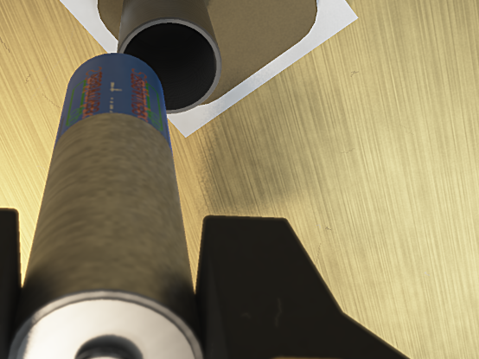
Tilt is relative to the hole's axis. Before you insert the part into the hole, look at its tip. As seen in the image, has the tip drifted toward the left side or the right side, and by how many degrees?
The left side, 2.1 degrees
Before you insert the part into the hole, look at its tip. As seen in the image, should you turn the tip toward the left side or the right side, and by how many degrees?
The right side, 2.1 degrees
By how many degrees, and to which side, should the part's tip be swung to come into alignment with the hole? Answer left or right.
2.1 degrees, right
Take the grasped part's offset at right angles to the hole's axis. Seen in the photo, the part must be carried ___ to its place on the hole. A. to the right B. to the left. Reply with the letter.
A
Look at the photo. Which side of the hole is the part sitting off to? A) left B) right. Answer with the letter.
A
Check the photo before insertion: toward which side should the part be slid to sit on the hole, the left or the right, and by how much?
The right, 12 mm
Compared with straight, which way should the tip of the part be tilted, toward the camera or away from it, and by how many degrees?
Toward the camera, 2.5°
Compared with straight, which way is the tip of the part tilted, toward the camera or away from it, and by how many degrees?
Away from the camera, 2.5°
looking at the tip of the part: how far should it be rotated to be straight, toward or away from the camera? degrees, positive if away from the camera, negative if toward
-2.5°
